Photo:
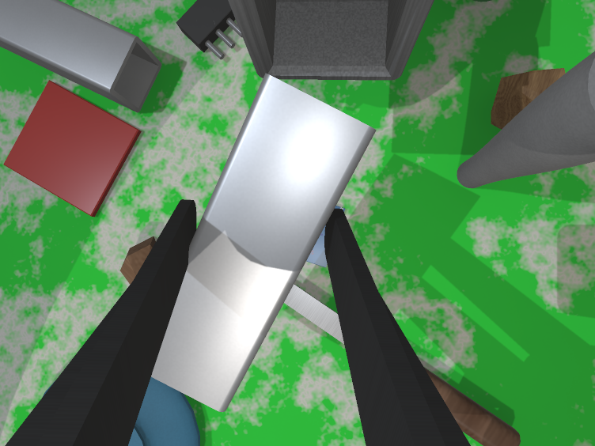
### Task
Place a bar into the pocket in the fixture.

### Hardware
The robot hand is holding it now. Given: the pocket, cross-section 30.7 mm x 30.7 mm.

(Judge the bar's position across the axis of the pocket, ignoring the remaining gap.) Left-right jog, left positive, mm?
-1 mm
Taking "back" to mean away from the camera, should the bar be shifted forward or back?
forward
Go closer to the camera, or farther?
Closer.
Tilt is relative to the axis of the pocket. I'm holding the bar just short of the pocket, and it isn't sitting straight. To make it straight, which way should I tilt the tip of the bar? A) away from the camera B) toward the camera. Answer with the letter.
A
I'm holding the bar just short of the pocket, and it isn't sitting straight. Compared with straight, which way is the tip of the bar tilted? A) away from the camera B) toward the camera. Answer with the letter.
B
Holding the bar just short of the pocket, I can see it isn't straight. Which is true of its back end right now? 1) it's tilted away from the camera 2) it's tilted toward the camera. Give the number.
1
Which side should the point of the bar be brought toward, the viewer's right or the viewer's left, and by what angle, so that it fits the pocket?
The viewer's left, 24.6°
